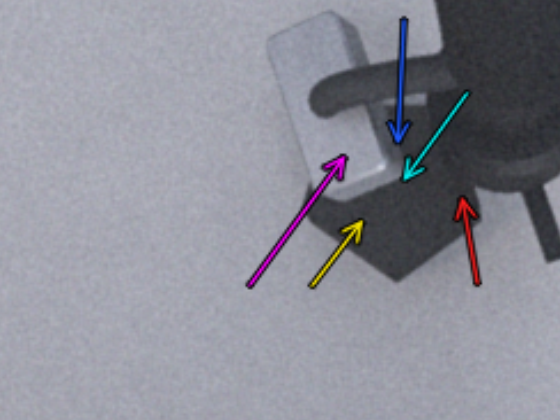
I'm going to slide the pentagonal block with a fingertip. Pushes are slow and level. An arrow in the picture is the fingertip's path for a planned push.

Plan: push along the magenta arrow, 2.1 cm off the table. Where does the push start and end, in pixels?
From [249, 285] to [343, 158]

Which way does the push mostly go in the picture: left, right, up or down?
up

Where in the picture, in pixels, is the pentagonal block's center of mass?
[393, 187]

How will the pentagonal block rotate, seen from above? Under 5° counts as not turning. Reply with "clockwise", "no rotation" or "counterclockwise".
clockwise
